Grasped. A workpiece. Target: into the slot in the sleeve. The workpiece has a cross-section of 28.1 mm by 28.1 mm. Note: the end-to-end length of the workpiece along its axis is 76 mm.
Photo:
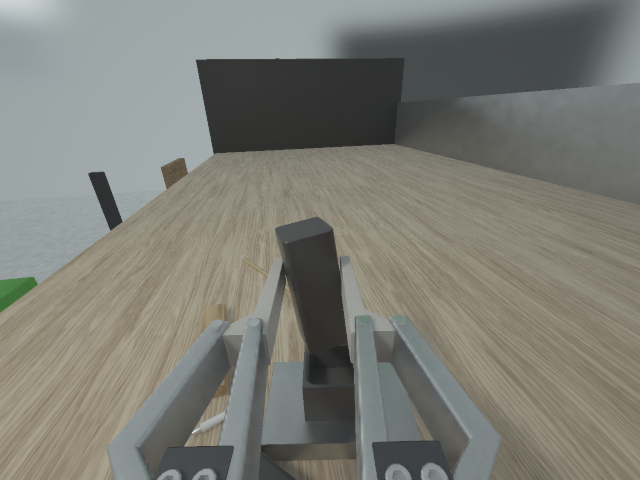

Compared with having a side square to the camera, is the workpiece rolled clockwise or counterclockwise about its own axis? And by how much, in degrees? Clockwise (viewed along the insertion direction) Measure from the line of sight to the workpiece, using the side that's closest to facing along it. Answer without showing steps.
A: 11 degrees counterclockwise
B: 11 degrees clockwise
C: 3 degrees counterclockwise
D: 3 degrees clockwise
A

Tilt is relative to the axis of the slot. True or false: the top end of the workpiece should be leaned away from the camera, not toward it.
False

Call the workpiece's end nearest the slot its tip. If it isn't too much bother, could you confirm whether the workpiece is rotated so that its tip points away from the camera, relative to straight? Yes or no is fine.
No

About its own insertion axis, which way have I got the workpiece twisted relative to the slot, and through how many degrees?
Counterclockwise, through 18 degrees.

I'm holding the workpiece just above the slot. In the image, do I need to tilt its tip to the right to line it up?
No

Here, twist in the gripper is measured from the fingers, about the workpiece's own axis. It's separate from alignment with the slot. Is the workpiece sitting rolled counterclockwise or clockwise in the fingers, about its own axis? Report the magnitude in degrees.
18 degrees counterclockwise

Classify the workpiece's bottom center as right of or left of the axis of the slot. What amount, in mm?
4 mm left

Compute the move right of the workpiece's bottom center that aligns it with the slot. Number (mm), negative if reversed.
4

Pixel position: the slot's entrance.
(331, 361)

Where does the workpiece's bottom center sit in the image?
(323, 334)

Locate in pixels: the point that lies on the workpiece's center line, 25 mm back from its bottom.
(317, 303)

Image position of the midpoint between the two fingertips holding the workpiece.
(312, 269)

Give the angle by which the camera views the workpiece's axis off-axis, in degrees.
48

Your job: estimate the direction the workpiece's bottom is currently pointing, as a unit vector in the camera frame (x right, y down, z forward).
[0.16, 0.91, 0.39]

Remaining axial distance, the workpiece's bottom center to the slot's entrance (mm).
26 mm

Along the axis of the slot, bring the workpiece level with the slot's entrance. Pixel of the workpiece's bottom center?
(324, 362)

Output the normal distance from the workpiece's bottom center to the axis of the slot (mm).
5
